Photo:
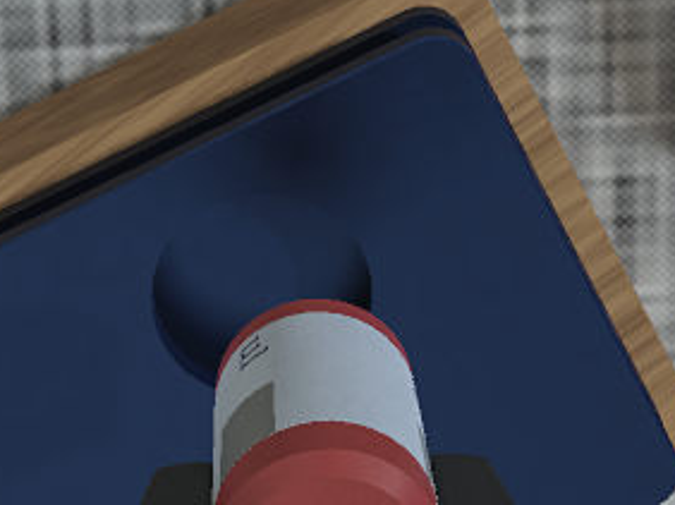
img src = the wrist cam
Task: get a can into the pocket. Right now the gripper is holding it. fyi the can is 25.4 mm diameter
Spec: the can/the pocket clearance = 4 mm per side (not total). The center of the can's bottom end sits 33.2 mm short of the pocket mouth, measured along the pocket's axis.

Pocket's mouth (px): (262, 297)
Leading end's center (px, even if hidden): (313, 382)
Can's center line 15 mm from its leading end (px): (319, 448)
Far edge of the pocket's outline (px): (266, 397)
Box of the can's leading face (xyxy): [231, 306, 395, 456]
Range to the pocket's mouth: 25.4 cm
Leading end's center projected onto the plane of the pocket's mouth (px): (305, 260)
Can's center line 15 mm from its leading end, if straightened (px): (318, 450)
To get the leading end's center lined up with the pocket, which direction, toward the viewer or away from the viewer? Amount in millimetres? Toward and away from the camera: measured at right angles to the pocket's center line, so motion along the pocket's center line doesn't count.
6 mm away
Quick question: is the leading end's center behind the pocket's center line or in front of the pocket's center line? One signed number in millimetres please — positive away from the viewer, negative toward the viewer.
-6
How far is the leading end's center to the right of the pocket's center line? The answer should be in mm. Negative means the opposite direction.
7
